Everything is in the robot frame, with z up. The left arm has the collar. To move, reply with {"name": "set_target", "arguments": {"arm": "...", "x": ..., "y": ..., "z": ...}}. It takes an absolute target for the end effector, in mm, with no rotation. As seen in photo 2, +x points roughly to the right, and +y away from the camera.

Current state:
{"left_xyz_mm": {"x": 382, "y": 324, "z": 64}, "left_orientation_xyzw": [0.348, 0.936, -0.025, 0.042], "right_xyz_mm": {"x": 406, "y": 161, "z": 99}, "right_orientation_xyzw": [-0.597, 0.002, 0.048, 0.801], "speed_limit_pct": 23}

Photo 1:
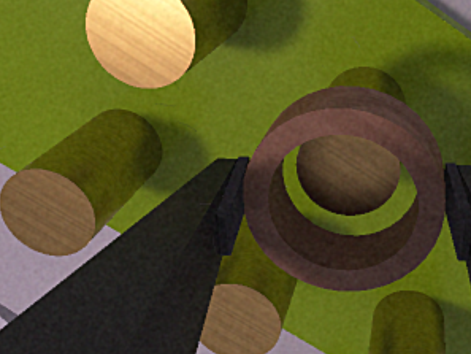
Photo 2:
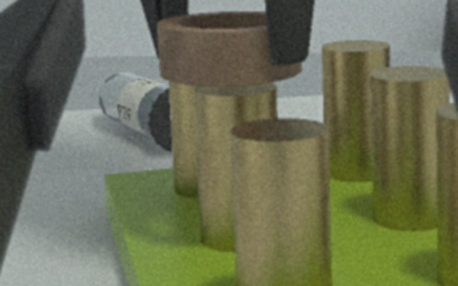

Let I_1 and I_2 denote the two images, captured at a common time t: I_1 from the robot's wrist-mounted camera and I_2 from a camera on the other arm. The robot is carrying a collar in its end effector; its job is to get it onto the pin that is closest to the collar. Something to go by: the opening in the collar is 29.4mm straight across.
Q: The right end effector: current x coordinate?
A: 406
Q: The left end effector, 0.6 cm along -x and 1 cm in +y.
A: {"name": "set_target", "arguments": {"arm": "left", "x": 376, "y": 334, "z": 64}}
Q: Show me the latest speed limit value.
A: 23%
